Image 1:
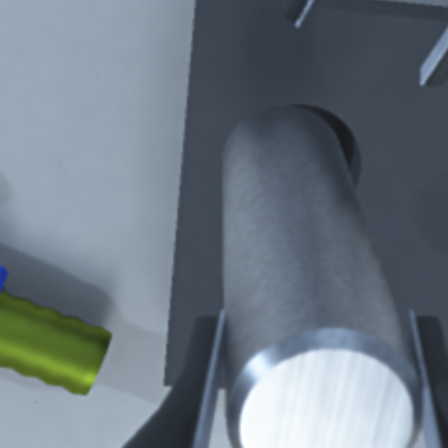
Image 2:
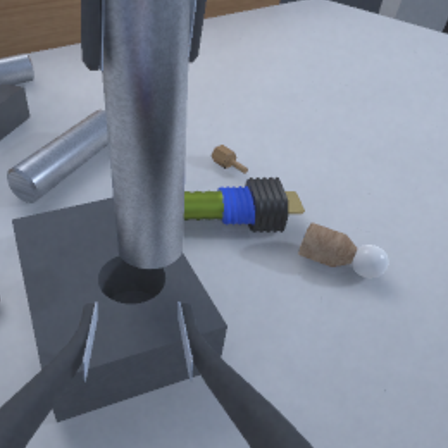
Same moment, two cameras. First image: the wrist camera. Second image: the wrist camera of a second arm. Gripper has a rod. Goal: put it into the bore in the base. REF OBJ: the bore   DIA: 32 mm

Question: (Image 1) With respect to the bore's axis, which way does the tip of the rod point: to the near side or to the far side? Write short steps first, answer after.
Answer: Tip at (282, 160)
50 mm back along its center line: (298, 255)
If it were straight, that would be at (301, 236)
The difference has a component of 17.8 px to the far side
At about 5.11 px/mm, that's 17.8 / 5.11 = 3.5 mm
Its back end leans asin(3.5 / 50) = 4° that way, so its tip points to the near side
=> Near side
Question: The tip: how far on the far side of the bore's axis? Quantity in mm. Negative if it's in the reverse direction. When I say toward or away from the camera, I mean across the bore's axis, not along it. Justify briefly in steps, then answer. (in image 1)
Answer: Image 1: tip at (282, 160), bore at (298, 166)
Image 2: tip at (150, 250), bore at (131, 277)
Let g be the gap along the axis, d the offset away from image 1's camera, and s the offset to the right in image 1
s ≈ -3.4 mm
In image 1 it looks -2.5 mm out along the axis: 0.3 g + 0.95 d + 0.02 s = -2.5
In image 2 it looks 10.9 mm out along the axis: 0.68 g + 0.58 d - 0.45 s = 10.9
Solving: g = 21.8 mm, d = -9.5 mm
=> -9.5
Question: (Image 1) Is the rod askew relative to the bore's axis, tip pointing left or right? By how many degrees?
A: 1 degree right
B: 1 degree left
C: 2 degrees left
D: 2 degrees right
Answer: D
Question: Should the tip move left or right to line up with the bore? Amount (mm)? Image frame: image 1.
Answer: 3.4 mm right
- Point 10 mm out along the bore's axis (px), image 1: (302, 178)
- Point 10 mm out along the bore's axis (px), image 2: (131, 262)
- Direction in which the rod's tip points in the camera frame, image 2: [0.04, 0.78, 0.62]
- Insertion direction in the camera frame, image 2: [0.02, 0.74, 0.68]
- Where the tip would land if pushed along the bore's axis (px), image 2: (150, 284)
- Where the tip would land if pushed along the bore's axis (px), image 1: (275, 135)
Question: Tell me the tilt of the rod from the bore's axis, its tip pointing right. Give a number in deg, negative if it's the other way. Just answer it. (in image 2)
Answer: 1
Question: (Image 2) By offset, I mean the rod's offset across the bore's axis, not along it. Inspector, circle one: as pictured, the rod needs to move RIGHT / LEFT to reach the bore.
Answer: Left
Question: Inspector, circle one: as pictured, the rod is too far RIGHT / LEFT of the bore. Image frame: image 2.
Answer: Right
